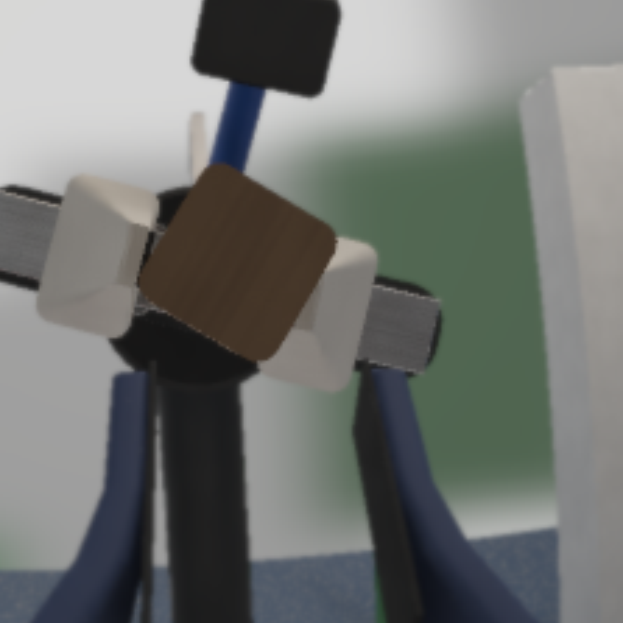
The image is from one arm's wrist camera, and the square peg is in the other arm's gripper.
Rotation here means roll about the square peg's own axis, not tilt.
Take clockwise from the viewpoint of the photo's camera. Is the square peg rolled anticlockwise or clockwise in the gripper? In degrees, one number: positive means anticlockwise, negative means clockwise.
-17
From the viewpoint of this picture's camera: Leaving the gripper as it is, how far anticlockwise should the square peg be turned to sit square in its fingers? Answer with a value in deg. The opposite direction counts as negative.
17
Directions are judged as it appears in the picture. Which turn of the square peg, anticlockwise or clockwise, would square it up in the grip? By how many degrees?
Anticlockwise, 17 degrees
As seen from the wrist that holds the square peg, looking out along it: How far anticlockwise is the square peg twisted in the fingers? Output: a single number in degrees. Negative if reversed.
17
